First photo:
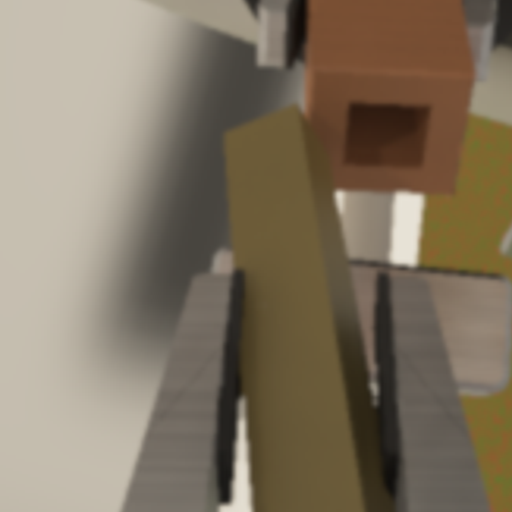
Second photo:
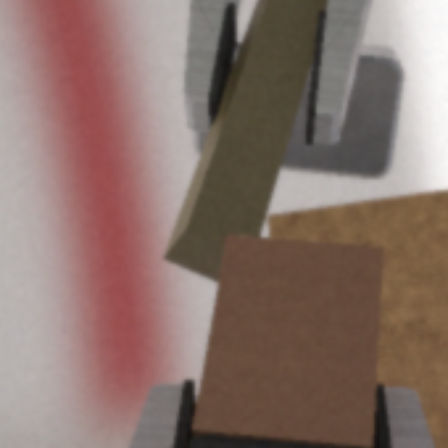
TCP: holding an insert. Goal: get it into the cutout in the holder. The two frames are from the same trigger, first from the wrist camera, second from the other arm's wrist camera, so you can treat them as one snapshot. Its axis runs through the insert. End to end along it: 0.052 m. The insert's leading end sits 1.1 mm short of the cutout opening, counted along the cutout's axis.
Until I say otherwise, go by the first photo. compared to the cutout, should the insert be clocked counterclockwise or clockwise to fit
clockwise
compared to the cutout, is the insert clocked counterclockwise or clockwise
counterclockwise
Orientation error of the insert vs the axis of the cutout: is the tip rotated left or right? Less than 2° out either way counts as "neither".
left
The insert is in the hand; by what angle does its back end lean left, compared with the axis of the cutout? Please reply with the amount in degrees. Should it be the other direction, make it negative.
-7
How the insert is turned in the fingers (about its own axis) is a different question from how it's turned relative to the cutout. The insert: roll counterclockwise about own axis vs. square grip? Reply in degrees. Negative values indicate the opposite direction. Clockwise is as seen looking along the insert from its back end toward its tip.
24
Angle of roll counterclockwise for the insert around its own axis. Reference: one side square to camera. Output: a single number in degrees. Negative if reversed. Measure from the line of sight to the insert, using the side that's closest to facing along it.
19
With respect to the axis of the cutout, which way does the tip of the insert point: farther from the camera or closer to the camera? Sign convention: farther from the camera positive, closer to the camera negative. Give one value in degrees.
-1
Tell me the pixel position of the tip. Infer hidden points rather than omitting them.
[277, 145]
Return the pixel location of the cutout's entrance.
[386, 136]
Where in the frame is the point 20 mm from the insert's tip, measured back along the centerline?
[294, 273]
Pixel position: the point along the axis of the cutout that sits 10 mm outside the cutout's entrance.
[390, 194]
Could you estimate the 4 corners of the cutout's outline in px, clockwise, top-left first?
[348, 102], [431, 105], [422, 168], [342, 165]
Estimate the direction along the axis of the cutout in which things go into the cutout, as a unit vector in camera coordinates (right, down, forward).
[0.00, -0.59, 0.81]
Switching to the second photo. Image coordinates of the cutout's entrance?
[305, 279]
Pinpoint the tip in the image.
[207, 259]
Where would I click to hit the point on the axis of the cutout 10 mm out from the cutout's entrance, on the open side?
[312, 214]
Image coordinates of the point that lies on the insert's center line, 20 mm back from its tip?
[246, 139]
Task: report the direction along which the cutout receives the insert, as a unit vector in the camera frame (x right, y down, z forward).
[-0.11, 0.81, -0.57]
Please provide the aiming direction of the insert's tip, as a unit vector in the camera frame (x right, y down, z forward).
[-0.22, 0.80, -0.56]
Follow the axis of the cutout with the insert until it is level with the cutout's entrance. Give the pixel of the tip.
[205, 266]
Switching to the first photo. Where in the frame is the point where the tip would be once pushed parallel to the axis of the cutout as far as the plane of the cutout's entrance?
[277, 138]
